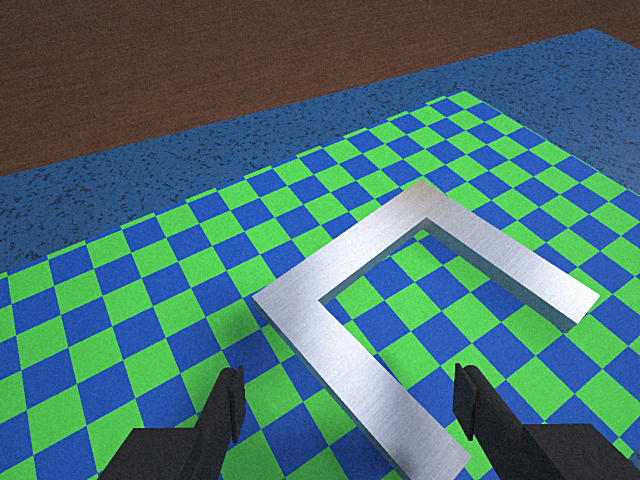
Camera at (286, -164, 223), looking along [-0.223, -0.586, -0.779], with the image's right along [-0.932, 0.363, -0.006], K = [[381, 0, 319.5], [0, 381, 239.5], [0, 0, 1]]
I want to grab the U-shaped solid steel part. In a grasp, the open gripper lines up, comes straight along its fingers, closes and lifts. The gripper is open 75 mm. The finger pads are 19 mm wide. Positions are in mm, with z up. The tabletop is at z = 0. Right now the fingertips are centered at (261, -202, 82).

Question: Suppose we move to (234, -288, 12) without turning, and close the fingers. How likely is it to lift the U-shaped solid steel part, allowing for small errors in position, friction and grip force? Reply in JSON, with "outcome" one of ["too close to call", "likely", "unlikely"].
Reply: {"outcome": "unlikely"}

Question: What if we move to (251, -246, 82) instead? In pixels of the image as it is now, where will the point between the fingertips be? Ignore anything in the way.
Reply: (329, 284)

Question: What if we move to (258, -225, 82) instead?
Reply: (332, 330)

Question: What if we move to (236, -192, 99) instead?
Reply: (434, 372)

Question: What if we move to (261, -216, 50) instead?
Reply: (333, 383)
